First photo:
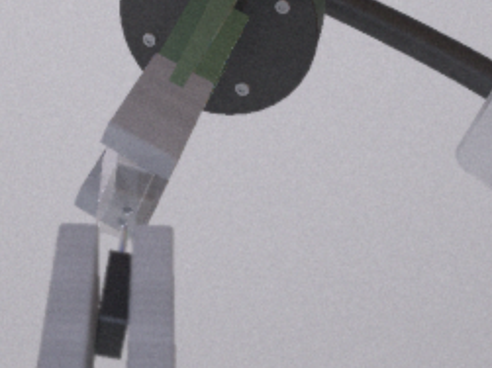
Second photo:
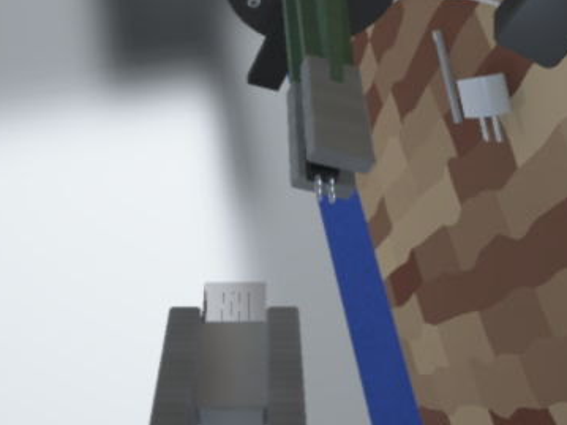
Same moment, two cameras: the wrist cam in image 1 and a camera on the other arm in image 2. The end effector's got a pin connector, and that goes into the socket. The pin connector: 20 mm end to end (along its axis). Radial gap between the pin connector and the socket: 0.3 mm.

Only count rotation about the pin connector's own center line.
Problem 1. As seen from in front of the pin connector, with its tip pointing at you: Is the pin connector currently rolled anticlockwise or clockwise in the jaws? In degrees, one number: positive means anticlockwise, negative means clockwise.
8.4
